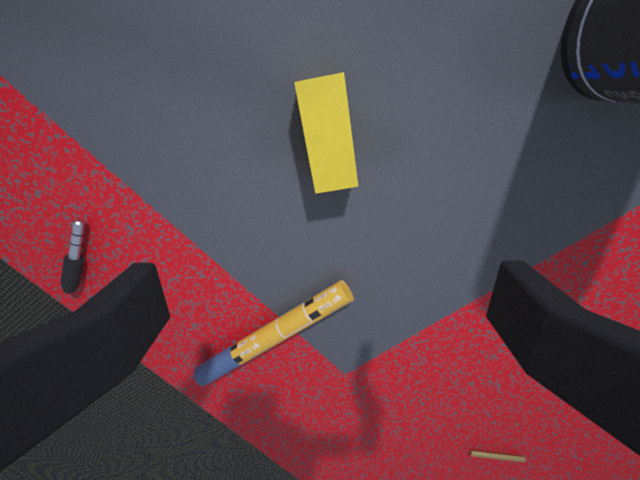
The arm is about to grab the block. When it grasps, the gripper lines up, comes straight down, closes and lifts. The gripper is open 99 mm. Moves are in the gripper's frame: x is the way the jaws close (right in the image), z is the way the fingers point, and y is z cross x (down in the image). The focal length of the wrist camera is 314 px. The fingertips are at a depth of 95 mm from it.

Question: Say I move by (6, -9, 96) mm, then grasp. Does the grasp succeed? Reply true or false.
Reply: true

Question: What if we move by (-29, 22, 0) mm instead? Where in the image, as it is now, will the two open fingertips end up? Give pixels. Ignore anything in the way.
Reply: (94, 345) and (390, 345)

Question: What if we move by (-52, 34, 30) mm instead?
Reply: (97, 314) and (321, 314)
